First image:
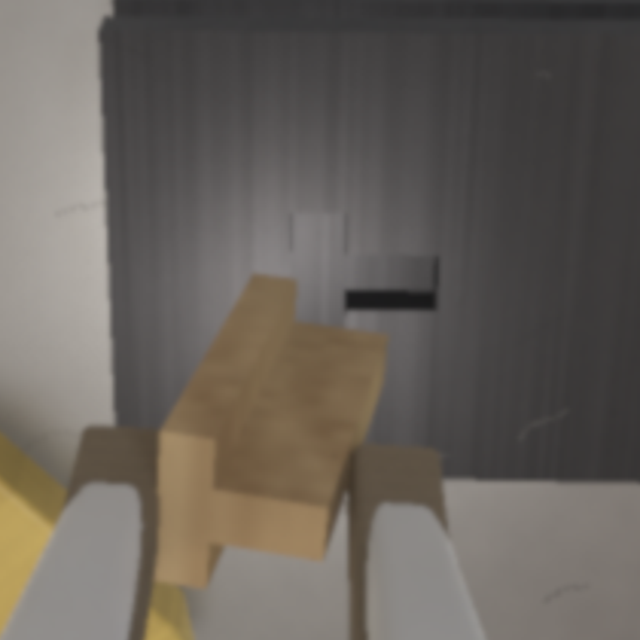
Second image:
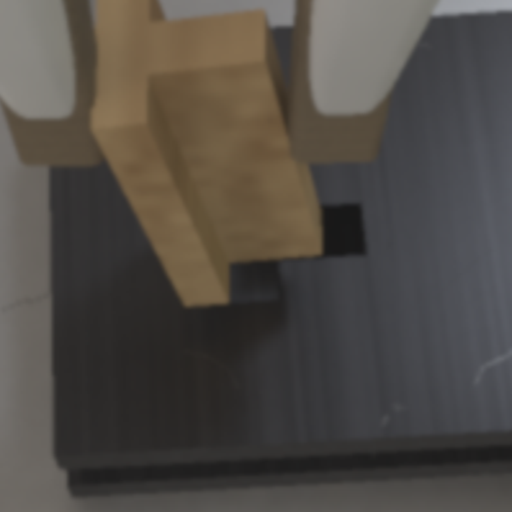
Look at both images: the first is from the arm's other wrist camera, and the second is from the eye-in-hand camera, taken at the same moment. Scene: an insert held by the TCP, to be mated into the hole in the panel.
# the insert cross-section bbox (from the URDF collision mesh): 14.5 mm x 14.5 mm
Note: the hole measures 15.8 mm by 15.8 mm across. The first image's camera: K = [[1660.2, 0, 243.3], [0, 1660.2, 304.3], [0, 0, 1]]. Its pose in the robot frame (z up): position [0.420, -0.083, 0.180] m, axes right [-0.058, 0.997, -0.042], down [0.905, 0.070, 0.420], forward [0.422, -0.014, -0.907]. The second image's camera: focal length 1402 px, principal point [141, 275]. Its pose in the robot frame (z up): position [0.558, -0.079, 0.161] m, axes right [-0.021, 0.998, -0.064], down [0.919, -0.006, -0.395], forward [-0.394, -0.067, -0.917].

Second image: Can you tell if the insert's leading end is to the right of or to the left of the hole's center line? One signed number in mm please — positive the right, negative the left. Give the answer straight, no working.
-4.4
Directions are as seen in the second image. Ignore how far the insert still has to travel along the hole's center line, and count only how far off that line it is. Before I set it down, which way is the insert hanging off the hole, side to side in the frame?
Left
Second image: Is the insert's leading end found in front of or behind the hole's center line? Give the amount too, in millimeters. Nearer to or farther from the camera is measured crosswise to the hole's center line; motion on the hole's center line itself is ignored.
in front, 4.5 mm
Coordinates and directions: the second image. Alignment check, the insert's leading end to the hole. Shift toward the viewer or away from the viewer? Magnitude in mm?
away, 4.5 mm
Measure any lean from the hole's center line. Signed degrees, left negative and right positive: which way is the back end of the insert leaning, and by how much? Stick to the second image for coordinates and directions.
-10.2°
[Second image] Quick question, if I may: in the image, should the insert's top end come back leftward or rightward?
It should come back 10.2° rightward.
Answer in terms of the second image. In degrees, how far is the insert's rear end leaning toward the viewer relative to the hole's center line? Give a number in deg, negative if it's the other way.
-1.1
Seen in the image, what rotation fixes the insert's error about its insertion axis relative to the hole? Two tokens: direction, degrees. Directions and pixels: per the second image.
anticlockwise 3.5
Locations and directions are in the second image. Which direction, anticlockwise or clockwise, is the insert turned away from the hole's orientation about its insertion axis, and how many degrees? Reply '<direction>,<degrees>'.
clockwise,3.5
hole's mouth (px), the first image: [363, 282]
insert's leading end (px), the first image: [317, 347]
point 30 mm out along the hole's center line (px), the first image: [371, 418]
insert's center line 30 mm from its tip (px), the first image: [257, 483]
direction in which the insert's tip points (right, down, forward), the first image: [0.21, -0.37, 0.90]
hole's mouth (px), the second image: [293, 233]
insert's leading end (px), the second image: [252, 238]
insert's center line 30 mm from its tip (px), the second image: [194, 87]
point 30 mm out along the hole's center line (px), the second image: [304, 95]
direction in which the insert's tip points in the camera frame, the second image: [0.24, 0.41, 0.88]
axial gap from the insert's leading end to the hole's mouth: 7.8 mm
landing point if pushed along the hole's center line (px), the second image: [252, 267]
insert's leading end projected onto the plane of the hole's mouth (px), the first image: [317, 315]
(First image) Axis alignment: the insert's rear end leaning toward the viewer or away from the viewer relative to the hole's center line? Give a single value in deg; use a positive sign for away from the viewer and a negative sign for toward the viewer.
-2.8
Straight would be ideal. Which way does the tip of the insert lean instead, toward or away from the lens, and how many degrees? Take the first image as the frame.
Away from the lens, 2.8°
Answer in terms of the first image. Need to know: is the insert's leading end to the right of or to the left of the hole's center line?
left
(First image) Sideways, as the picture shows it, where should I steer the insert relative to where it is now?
Further right
